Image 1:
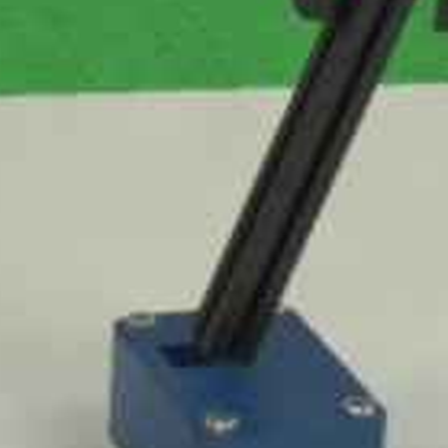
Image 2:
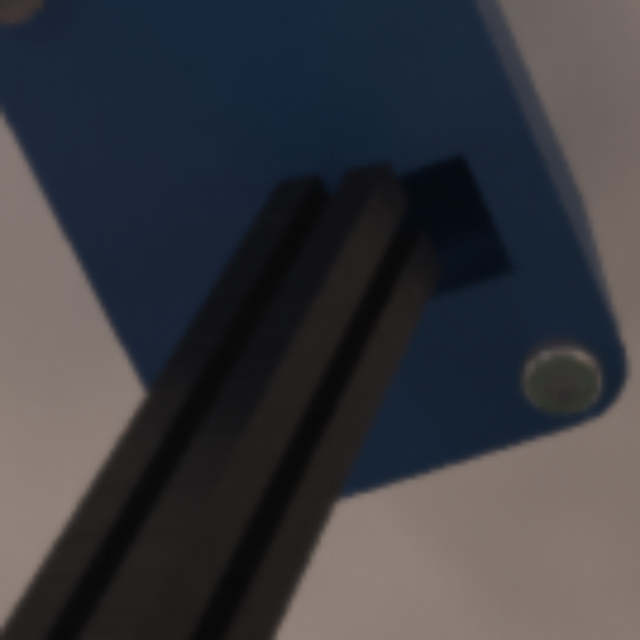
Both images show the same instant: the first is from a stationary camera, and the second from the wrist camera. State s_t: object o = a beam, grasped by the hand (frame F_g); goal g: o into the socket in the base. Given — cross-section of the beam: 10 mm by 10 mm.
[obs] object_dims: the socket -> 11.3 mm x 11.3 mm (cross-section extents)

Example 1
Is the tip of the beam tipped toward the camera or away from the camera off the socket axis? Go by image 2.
Toward
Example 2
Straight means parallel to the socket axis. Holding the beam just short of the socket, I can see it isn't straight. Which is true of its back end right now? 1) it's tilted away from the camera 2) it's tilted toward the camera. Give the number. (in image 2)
1
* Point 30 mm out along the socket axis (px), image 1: (201, 205)
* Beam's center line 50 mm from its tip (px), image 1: (327, 105)
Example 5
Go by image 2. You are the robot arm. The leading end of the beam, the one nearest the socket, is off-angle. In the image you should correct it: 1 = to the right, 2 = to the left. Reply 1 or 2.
2
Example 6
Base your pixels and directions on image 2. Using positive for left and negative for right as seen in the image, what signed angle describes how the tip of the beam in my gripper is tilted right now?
-20°
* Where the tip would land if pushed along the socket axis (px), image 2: (359, 208)
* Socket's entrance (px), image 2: (422, 235)
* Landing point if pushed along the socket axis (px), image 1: (218, 361)
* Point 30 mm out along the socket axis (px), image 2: (448, 489)
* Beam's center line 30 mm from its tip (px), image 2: (206, 510)
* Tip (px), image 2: (359, 224)
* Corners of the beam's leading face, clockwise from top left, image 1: (187, 332), (232, 345), (251, 366), (205, 353)
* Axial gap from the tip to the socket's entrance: 2.4 mm
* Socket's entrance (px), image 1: (193, 354)
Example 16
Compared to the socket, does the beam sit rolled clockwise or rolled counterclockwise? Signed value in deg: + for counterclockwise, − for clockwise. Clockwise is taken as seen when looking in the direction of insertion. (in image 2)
2
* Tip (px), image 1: (219, 349)
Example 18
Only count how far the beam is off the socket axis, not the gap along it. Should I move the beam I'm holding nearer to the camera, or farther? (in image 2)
I should move it farther.
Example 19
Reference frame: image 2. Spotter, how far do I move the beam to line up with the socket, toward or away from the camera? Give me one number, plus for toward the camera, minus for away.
-2.7 mm
